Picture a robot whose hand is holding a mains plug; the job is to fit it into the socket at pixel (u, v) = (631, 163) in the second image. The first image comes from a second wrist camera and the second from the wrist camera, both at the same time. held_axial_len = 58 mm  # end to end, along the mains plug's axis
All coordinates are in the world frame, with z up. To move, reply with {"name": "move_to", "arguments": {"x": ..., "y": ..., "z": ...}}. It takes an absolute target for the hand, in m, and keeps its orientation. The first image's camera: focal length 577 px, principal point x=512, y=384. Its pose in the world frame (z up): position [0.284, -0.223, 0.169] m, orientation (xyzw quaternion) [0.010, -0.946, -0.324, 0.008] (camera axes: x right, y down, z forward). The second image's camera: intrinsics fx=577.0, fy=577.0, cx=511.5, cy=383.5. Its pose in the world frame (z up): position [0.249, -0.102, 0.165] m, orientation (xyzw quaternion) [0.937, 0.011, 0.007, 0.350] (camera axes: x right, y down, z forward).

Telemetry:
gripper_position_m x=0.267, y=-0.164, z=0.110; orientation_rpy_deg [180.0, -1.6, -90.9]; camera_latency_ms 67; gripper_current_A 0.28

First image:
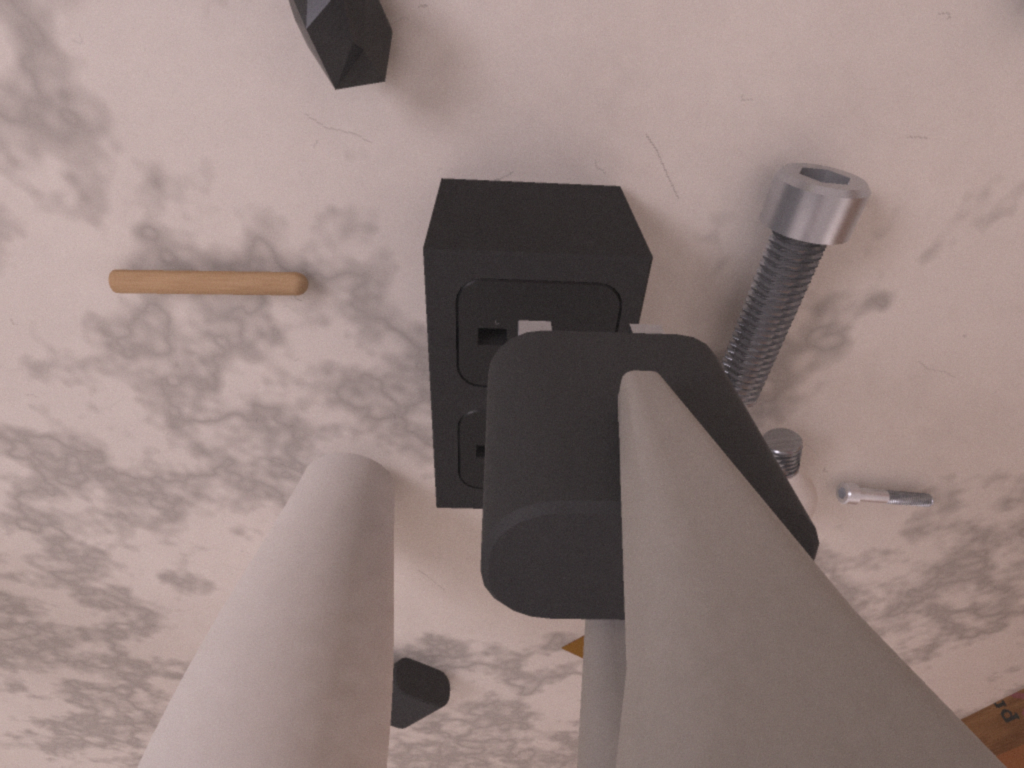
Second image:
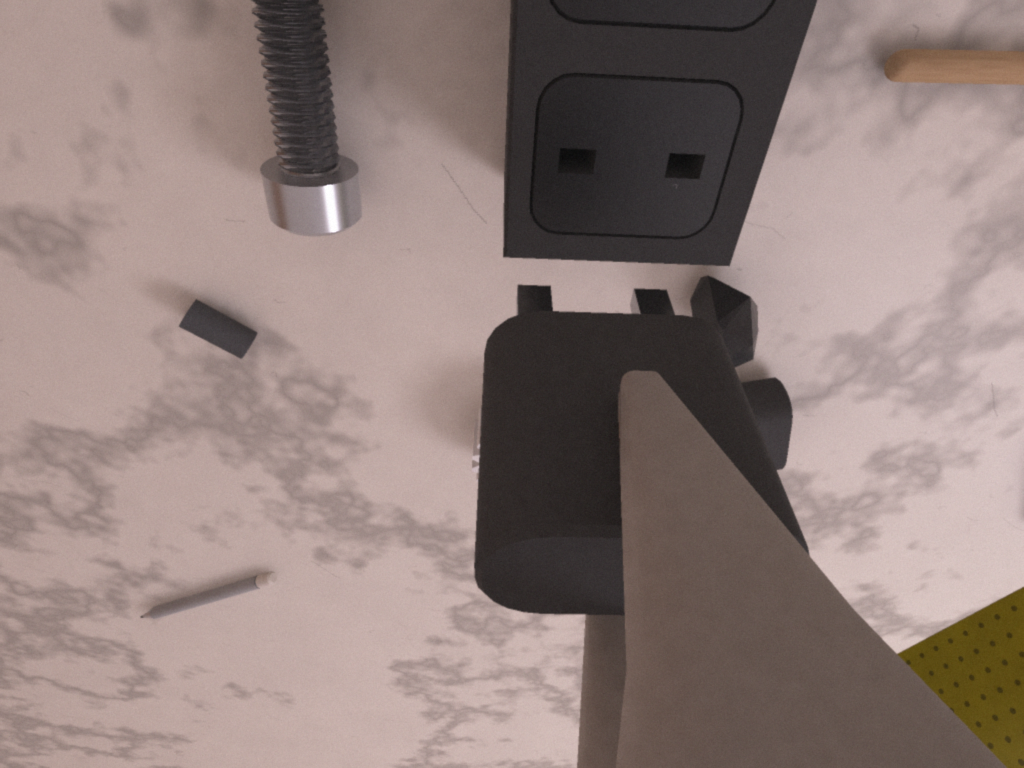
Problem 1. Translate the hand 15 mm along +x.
{"name": "move_to", "arguments": {"x": 0.282, "y": -0.164, "z": 0.110}}
